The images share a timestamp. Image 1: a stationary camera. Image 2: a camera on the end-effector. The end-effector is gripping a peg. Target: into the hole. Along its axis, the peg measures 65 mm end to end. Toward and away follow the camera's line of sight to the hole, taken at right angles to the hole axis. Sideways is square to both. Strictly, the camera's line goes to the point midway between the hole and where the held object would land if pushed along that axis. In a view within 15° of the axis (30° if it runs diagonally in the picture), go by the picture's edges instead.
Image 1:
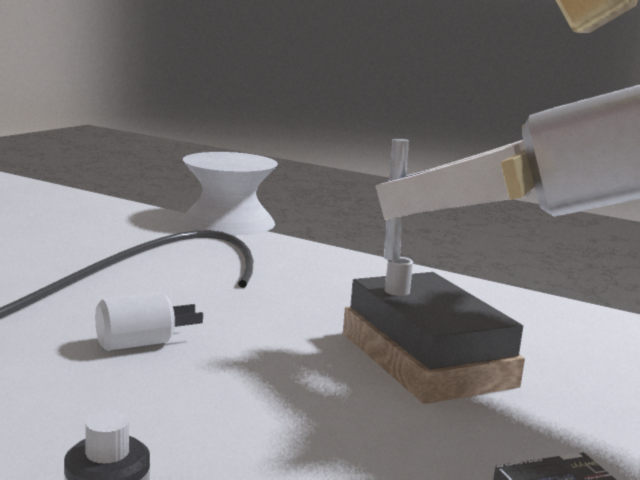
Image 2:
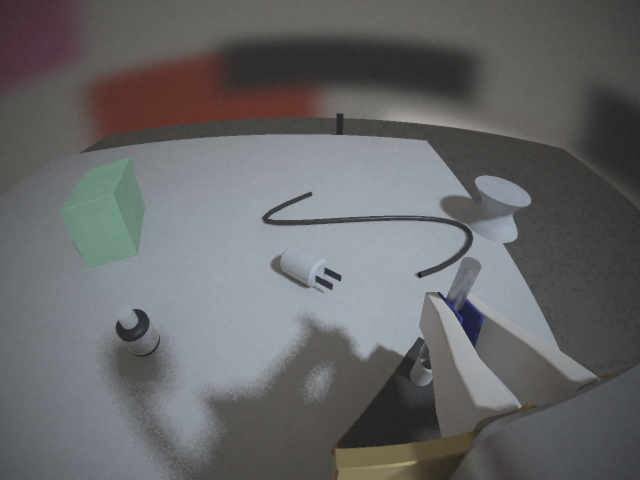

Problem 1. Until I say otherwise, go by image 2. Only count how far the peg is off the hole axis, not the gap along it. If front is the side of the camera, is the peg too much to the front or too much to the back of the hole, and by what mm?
Too much to the back, 3.2 mm.

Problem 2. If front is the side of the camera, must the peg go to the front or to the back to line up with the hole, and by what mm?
To the front, 3.2 mm.

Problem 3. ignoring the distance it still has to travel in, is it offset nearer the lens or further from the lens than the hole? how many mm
further from the lens, 3.2 mm

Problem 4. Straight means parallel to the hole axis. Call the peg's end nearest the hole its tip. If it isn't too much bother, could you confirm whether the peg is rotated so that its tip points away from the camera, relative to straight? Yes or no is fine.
No

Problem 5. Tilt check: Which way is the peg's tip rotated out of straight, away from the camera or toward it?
The tip is rotated 3° toward the camera.

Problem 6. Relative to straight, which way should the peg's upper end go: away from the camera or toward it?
Its upper end should go toward the camera.

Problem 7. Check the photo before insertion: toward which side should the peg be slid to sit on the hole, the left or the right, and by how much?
The right, 3.7 mm
